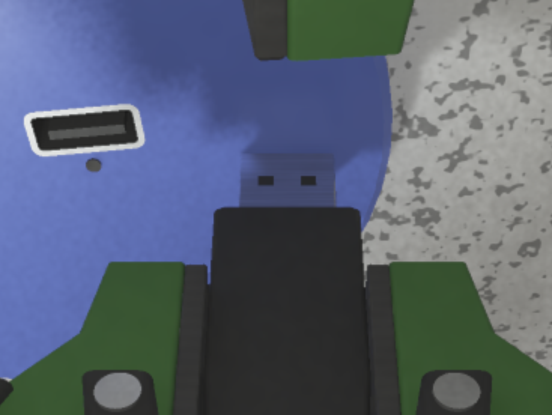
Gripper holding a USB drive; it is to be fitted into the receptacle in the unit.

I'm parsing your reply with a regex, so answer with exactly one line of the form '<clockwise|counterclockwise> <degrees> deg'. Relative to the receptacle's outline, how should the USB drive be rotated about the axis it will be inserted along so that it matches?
counterclockwise 5 deg
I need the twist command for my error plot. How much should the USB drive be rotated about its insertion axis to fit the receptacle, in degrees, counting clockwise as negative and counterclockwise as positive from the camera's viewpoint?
5°
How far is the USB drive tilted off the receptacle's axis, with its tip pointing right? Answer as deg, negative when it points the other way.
2
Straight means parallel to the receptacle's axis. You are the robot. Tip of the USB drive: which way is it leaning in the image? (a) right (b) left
a
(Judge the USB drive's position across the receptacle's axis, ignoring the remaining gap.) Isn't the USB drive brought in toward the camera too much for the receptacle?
No
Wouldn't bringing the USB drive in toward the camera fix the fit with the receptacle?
Yes
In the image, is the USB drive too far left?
No
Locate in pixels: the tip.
[287, 165]
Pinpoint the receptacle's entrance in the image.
[84, 130]
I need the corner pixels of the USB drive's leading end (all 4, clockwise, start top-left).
[240, 152], [334, 152], [333, 179], [241, 179]
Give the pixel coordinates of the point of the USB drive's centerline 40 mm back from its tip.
[287, 407]
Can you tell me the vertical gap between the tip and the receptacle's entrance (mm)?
0 mm
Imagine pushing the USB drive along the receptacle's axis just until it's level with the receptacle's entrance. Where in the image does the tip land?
[287, 164]
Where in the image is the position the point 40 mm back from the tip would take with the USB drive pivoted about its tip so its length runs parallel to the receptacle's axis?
[301, 408]
